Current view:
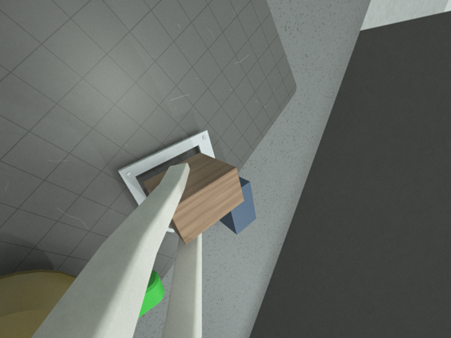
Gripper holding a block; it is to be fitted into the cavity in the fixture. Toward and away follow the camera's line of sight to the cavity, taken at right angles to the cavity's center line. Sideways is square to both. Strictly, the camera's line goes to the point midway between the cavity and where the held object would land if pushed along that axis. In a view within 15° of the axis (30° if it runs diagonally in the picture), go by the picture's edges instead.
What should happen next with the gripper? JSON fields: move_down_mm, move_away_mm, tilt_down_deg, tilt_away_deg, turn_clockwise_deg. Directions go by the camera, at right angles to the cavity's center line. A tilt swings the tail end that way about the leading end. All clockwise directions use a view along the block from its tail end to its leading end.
{"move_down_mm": -1.3, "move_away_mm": -1.5, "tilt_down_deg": 0, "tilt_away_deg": 0, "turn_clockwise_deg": 0}
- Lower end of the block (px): [180, 181]
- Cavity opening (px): [177, 177]
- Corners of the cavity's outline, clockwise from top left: [135, 176], [198, 144], [209, 177], [154, 211]
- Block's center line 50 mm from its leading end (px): [210, 203]
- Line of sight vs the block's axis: 32.7 deg
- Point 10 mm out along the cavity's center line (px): [181, 180]
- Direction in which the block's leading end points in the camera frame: [-0.62, -0.28, 0.73]
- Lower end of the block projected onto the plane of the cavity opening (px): [177, 179]
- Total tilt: 0.3 deg
